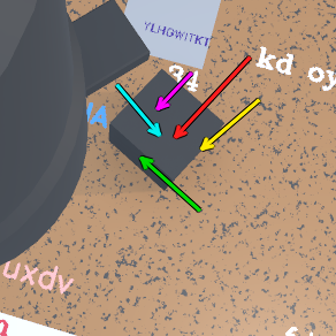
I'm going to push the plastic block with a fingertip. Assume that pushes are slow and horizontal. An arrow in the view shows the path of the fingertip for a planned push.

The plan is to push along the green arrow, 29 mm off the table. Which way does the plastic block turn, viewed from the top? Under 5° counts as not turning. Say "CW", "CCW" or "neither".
CW
